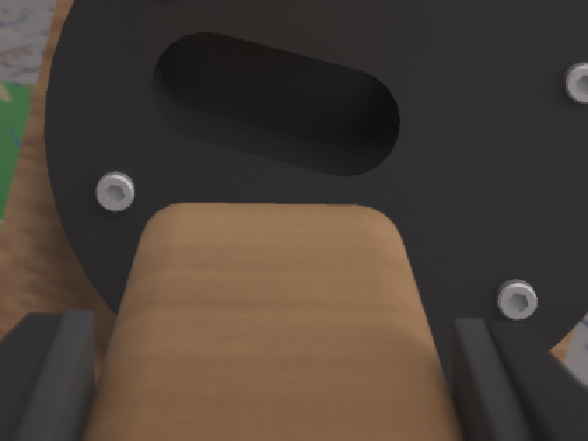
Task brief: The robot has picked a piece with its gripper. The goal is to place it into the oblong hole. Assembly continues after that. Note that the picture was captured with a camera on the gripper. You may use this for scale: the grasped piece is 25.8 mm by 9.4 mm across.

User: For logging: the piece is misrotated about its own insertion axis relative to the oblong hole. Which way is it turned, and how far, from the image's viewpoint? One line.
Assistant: counterclockwise 15.1 degrees

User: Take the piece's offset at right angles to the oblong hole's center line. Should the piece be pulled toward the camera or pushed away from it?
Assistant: pulled

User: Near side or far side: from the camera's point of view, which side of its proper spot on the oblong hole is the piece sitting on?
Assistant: Far side

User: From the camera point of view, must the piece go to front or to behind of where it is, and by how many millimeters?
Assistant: To front, 8 mm

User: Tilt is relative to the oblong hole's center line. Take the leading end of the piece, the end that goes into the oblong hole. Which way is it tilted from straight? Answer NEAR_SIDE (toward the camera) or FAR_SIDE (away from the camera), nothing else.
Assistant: FAR_SIDE

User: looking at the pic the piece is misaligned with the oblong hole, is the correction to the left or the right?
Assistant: to the right

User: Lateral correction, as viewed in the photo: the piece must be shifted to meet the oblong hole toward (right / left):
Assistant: Right

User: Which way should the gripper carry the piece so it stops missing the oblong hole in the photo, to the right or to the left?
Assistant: It should carry it to the right.
